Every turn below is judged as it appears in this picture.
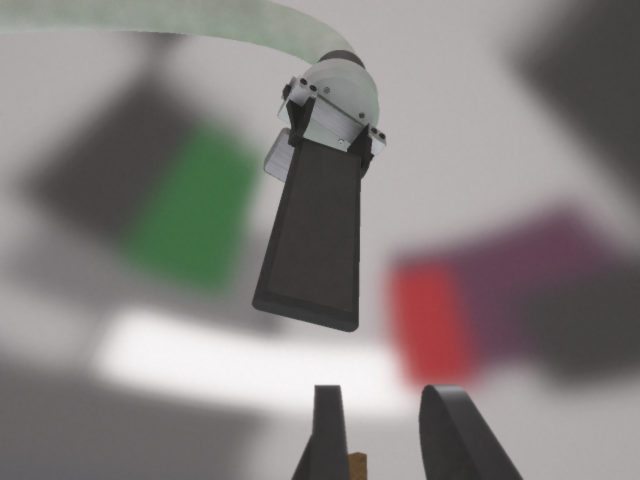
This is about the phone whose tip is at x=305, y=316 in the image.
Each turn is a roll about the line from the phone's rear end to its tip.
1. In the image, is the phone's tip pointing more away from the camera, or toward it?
toward
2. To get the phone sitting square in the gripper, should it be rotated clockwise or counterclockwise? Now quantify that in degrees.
clockwise, 15 deg
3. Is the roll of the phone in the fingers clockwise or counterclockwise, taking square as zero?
counterclockwise
